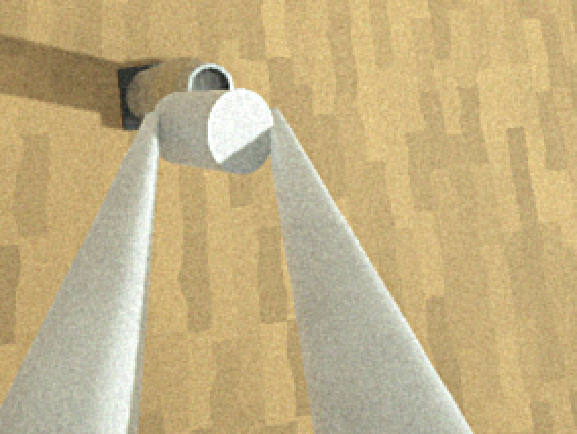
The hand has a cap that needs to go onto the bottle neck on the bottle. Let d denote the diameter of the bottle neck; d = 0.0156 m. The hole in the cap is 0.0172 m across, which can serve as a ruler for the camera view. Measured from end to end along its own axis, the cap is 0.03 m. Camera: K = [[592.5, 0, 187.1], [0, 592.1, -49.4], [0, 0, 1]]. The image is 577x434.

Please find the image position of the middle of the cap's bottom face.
(180, 127)
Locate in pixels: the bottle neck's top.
(211, 88)
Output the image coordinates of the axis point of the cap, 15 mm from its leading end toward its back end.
(208, 129)
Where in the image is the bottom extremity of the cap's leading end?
(180, 164)
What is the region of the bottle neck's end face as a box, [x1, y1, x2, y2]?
[186, 63, 235, 114]
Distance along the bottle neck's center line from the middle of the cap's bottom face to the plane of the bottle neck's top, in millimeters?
Unclear when looking along the axis: probably 0 to 16 mm. A look from the side would settle it.
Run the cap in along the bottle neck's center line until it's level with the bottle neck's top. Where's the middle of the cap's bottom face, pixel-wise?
(173, 126)
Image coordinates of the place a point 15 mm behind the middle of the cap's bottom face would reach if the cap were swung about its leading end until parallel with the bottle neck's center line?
(192, 129)
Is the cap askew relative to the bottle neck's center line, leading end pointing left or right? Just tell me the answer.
left
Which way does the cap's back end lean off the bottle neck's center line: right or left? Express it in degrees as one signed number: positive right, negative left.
+18
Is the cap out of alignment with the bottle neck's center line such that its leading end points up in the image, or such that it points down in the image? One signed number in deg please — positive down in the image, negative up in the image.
0
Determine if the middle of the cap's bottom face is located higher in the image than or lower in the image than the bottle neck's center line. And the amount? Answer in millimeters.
11.2 mm lower
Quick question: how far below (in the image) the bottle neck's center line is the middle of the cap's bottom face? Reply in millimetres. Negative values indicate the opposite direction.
+11.2
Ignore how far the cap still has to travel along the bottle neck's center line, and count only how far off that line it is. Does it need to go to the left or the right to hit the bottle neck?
right
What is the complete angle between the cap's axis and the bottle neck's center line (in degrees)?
18
